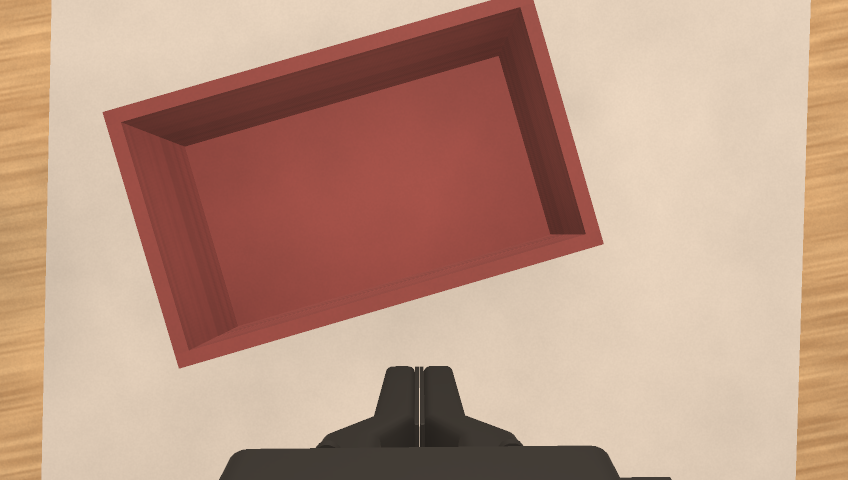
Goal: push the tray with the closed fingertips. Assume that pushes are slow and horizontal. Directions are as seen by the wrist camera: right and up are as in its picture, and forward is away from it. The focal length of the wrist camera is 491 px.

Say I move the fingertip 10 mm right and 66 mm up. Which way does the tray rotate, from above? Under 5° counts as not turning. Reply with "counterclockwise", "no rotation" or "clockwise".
counterclockwise
